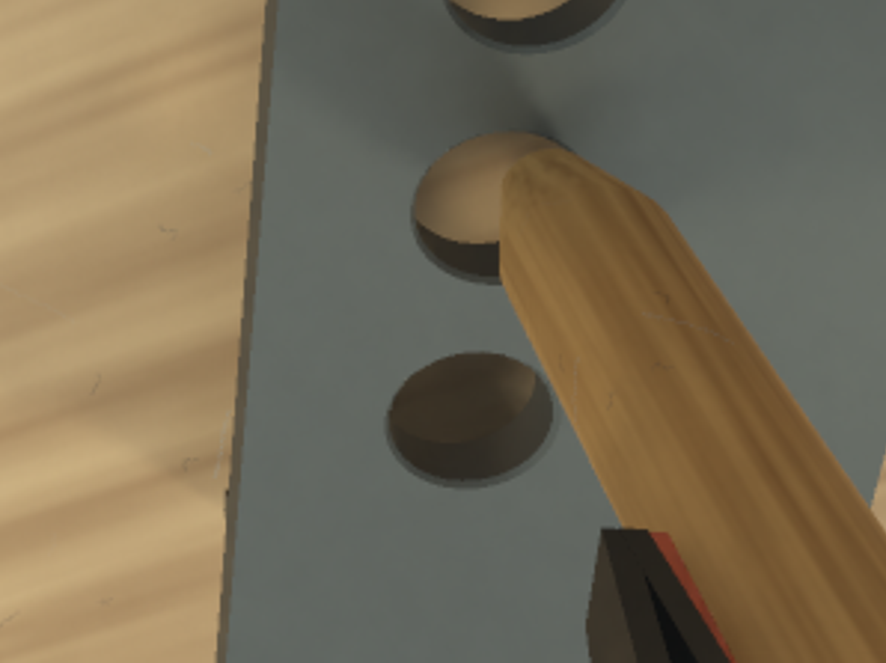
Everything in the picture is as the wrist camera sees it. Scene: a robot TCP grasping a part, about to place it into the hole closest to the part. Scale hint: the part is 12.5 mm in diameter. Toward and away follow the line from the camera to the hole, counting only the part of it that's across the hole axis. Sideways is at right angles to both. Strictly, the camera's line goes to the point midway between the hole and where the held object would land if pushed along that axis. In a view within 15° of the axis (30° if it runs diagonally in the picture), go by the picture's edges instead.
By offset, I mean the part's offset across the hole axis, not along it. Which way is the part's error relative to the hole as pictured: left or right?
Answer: Right
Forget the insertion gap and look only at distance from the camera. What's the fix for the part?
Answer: Move it away from the camera.
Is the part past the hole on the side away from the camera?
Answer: No
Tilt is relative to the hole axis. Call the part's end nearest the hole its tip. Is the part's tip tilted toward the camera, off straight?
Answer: Yes.
